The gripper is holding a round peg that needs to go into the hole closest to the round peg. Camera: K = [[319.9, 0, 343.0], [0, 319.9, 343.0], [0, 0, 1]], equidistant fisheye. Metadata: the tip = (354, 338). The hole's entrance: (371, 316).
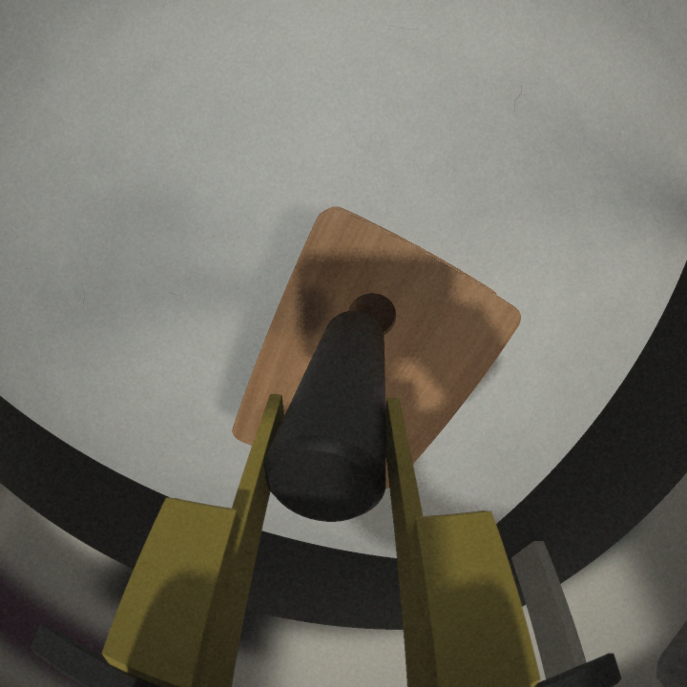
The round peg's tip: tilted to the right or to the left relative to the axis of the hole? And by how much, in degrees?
Right, 5°
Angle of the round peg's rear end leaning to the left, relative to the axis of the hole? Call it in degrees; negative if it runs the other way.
5
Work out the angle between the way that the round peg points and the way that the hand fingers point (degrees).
7°
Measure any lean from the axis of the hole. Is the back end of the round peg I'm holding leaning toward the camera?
Yes.
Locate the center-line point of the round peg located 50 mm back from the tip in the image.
(340, 401)
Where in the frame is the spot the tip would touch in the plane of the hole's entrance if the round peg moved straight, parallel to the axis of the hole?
(353, 311)
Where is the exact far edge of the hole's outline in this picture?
(374, 338)
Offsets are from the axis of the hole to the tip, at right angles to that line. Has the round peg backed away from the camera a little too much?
No
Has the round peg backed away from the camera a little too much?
No
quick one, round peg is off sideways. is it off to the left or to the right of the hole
to the left
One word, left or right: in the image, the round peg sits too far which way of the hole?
left
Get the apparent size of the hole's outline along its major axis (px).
49 px
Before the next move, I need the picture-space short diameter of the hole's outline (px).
45 px
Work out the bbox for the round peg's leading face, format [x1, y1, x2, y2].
[329, 314, 379, 360]
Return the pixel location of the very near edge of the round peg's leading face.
(351, 314)
